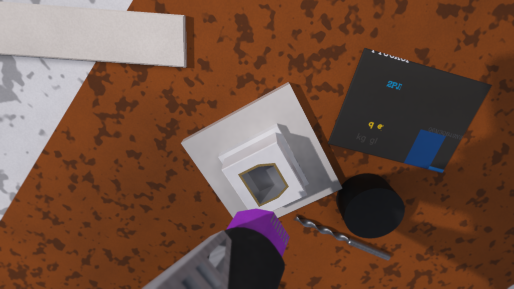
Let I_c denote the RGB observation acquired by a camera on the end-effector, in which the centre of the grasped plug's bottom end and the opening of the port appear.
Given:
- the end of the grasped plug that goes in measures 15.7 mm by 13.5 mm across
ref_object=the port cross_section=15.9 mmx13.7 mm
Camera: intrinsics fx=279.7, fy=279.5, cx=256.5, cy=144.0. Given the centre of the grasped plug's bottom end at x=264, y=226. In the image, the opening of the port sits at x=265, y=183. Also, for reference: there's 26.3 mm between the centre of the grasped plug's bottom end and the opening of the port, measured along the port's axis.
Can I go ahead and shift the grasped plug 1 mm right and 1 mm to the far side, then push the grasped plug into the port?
Not yet. That move goes the wrong way. Tilt the grasped plug's rear end 23° right and 11° to the near side, pivoting on its tip. Move the grasped plug 1 mm right and 1 mm to the near side. Then push it straight in.
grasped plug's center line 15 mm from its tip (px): x=246, y=264
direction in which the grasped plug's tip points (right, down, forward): [0.38, -0.51, 0.77]
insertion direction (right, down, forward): [0.00, -0.37, 0.93]
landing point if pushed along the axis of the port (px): x=263, y=186
